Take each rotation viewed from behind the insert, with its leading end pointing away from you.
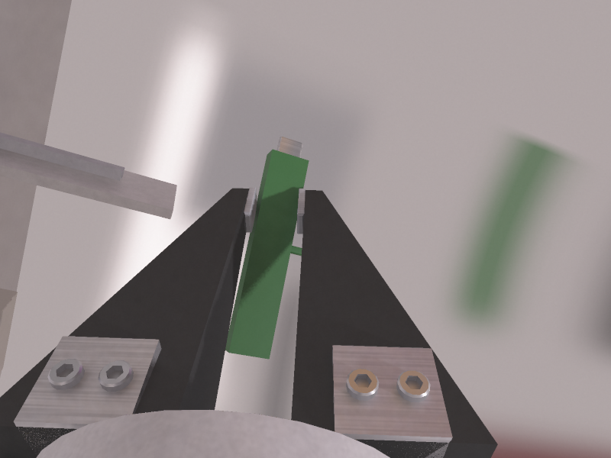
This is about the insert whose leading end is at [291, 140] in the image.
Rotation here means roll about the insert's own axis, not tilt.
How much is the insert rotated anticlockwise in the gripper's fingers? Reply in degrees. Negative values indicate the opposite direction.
-21

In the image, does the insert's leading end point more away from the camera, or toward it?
away
